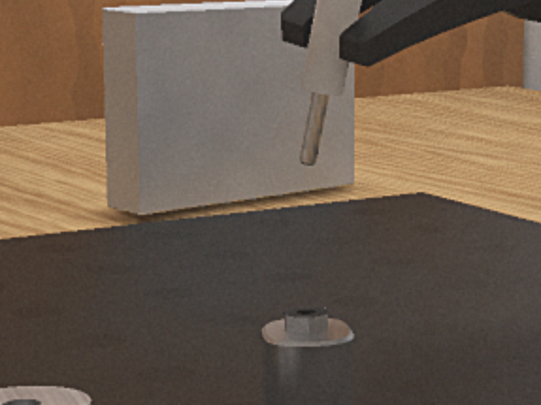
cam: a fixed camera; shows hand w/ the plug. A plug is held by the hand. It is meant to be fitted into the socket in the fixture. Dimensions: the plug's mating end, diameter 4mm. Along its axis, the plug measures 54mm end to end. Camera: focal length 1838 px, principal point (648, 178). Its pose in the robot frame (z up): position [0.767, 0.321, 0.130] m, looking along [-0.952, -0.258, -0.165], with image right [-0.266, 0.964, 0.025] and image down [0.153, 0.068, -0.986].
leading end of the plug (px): (307, 163)
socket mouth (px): (306, 312)
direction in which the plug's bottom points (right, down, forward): [-0.22, 0.95, 0.20]

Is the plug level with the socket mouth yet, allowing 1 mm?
no
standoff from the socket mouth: 34.8 mm
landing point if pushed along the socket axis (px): (308, 308)

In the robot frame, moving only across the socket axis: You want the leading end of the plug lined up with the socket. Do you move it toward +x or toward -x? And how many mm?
+x, 3.3 mm

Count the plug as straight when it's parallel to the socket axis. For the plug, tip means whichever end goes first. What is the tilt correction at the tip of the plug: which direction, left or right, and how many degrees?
Right, 11°

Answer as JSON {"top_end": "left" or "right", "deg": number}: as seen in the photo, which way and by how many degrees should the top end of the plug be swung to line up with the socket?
{"top_end": "left", "deg": 11}

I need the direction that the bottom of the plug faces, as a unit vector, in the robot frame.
[0.01, -0.20, -0.98]

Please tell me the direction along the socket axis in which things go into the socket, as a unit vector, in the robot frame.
[0.00, 0.00, -1.00]

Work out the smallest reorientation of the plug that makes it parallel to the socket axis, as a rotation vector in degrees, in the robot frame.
[12, 1, 0]
